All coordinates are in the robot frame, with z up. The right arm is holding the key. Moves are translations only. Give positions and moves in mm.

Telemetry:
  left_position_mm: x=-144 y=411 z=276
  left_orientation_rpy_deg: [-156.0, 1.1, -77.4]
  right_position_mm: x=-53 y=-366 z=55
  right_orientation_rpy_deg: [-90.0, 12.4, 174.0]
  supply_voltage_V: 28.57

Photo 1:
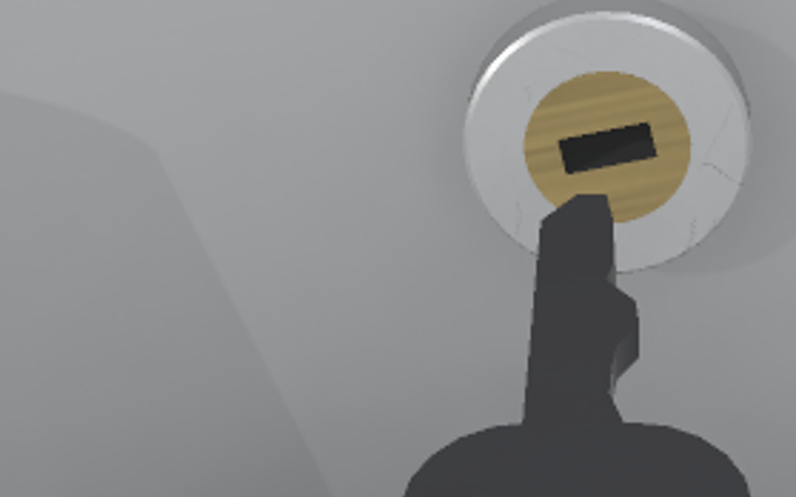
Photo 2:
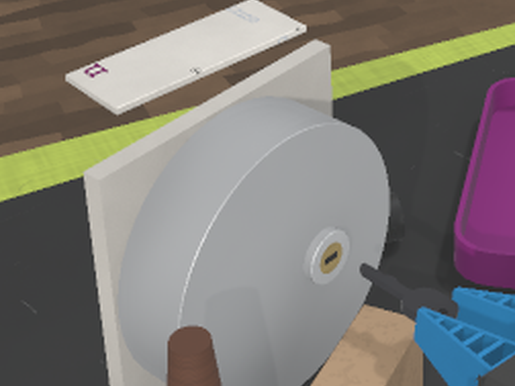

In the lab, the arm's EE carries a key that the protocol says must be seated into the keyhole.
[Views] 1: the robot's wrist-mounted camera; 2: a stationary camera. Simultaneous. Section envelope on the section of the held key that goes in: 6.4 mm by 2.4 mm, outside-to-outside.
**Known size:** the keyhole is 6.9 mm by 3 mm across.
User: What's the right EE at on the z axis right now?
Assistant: 55 mm
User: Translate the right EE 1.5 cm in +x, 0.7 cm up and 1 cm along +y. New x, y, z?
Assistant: x=-38 y=-356 z=62
